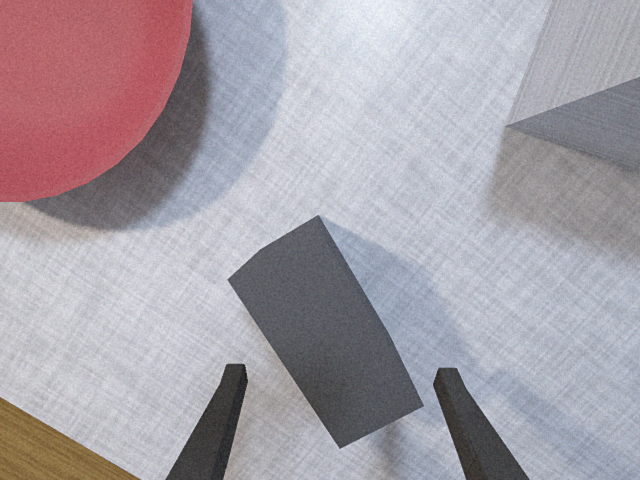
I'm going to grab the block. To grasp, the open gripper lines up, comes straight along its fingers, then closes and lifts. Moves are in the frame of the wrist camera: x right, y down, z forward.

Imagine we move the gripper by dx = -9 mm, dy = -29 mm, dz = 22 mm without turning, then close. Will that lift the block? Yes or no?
Yes

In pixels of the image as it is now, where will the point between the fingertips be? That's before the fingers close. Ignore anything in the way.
(320, 298)
